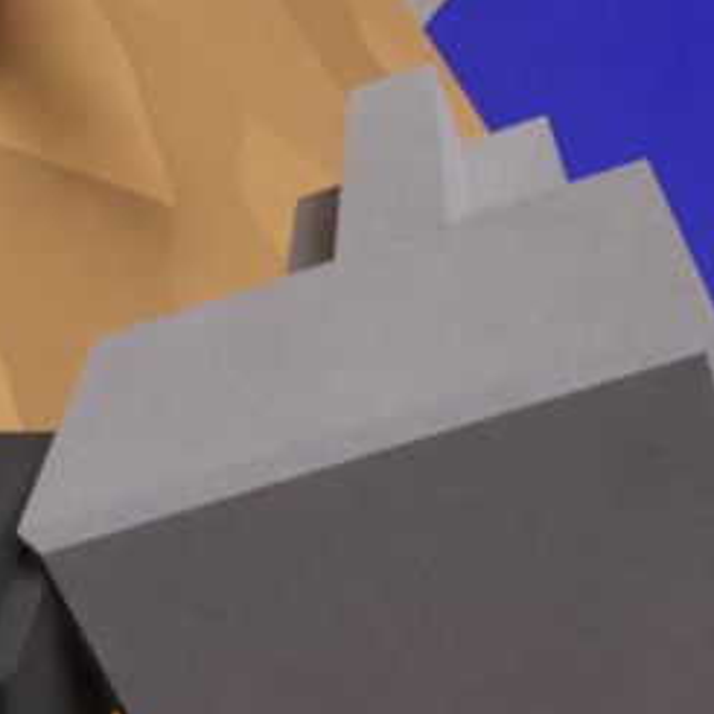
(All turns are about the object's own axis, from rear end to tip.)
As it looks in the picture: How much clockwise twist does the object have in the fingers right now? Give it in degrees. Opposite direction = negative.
-19
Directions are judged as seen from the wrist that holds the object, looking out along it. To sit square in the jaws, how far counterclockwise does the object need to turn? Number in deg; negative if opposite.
-19
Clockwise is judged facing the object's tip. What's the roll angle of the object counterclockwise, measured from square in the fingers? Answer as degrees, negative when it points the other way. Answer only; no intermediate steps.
-19
